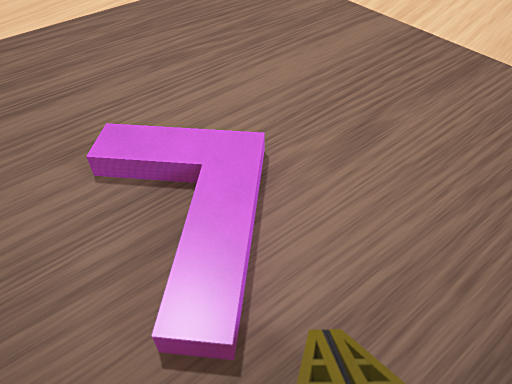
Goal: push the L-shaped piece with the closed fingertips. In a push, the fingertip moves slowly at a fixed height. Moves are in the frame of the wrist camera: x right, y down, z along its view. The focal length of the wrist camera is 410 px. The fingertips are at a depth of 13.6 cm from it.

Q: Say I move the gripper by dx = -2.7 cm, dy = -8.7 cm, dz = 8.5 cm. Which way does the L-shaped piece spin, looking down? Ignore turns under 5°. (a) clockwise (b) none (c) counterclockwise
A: c

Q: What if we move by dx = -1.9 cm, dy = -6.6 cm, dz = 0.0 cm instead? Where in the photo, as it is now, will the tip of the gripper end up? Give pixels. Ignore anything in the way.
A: (267, 152)

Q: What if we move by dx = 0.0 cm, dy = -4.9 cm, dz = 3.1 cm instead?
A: (312, 202)

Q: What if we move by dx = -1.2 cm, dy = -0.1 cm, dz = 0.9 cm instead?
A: (287, 338)
